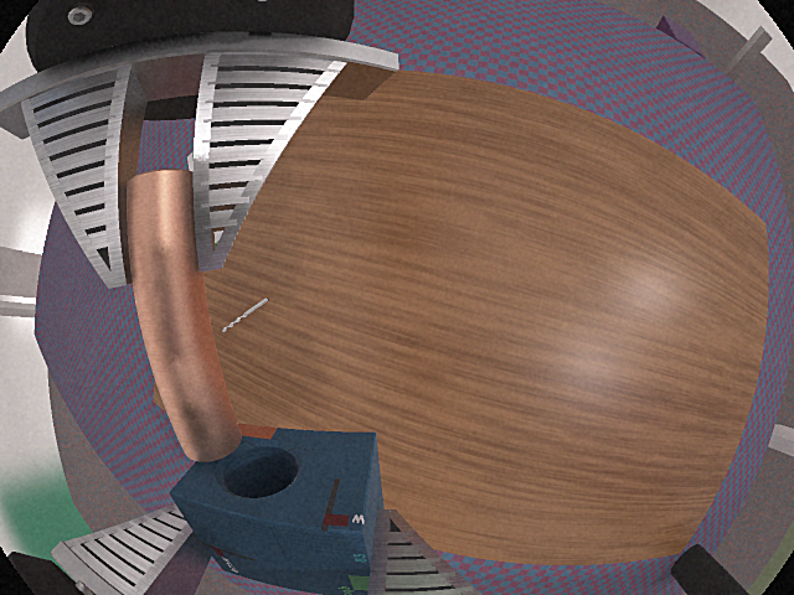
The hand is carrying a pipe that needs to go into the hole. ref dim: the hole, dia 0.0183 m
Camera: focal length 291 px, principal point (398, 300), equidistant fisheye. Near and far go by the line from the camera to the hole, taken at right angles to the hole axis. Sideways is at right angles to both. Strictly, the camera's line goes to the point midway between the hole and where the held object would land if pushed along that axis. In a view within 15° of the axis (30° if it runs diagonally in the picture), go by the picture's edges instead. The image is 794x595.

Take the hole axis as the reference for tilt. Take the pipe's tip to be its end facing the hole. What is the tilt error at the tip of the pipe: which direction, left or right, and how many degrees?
Right, 2°

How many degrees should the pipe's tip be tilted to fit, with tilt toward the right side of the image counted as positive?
-2°

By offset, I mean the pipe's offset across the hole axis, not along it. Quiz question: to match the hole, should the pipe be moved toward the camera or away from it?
Toward it

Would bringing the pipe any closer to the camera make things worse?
No

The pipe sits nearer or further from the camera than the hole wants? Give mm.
Further, 10.6 mm.

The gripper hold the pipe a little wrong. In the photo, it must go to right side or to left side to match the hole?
Right side

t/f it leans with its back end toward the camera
true

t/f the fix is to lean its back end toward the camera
false

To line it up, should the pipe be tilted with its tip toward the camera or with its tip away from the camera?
Tilt it 2° with its tip toward the camera.
